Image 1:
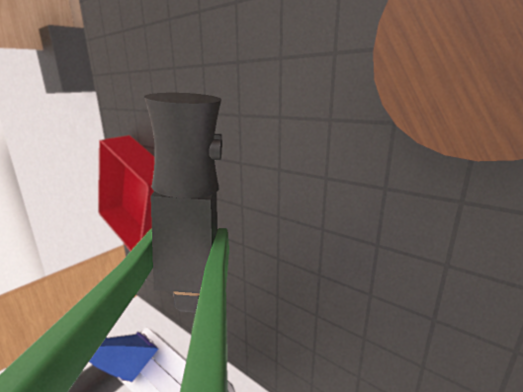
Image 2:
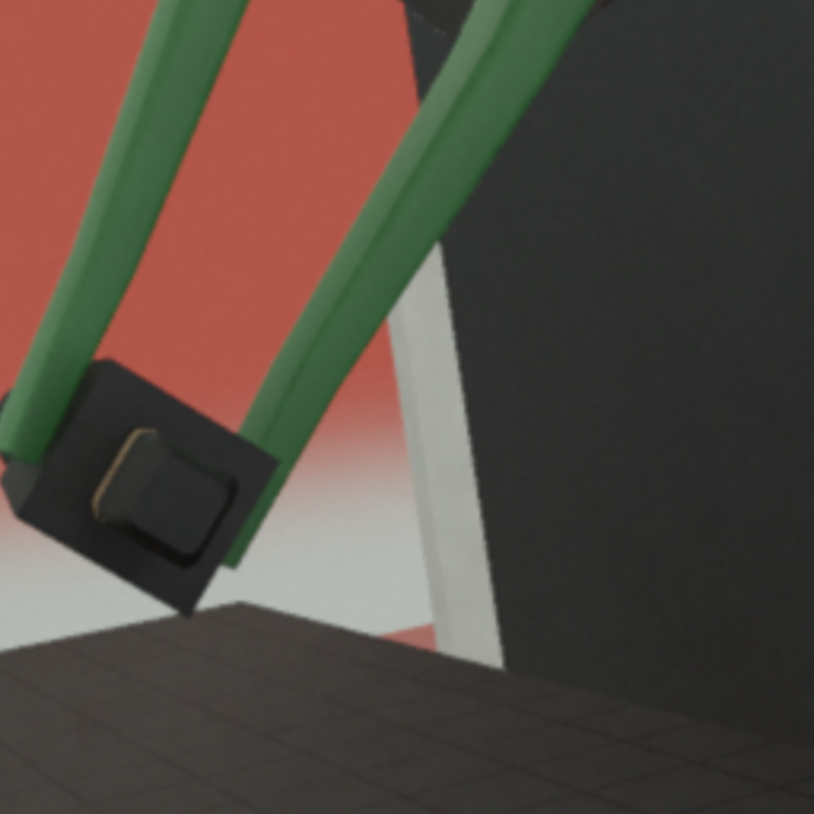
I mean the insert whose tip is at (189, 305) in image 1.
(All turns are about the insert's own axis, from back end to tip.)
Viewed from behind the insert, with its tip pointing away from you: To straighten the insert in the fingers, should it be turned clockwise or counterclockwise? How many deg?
clockwise, 2 deg
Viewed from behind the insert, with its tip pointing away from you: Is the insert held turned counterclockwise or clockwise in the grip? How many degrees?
counterclockwise, 2 deg
